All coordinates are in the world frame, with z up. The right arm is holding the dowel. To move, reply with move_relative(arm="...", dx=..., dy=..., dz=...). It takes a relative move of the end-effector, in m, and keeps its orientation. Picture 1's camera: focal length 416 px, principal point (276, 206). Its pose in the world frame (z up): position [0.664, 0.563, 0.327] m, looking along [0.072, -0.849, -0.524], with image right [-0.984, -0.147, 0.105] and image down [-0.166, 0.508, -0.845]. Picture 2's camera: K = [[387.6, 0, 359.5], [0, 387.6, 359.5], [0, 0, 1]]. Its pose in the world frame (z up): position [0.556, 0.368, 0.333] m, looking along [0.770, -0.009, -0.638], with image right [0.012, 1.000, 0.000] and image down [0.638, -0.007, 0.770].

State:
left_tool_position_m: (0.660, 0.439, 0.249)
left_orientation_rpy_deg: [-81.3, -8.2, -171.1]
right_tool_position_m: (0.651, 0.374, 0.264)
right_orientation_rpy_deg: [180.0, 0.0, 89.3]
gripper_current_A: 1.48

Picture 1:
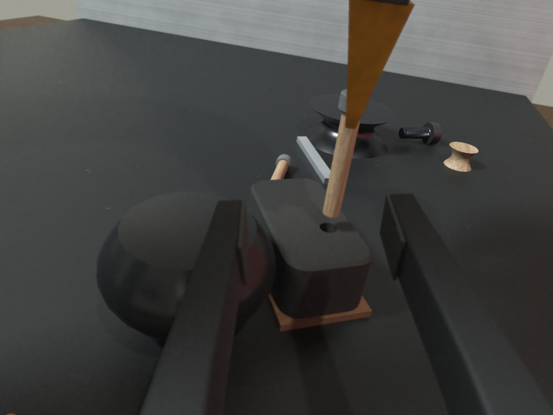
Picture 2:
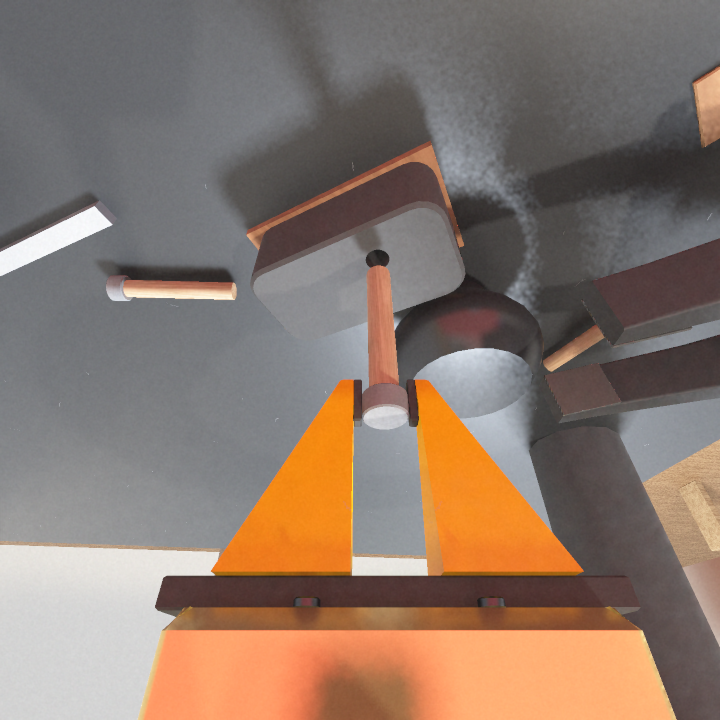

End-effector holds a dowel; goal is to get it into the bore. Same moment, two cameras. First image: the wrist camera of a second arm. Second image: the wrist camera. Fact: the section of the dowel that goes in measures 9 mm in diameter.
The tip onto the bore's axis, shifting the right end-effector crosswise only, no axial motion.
move_relative(arm="right", dx=0.000, dy=0.000, dz=0.000)
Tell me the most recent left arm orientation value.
[-81.3, -8.2, -171.1]
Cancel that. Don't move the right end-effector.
move_relative(arm="right", dx=0.000, dy=0.000, dz=0.000)
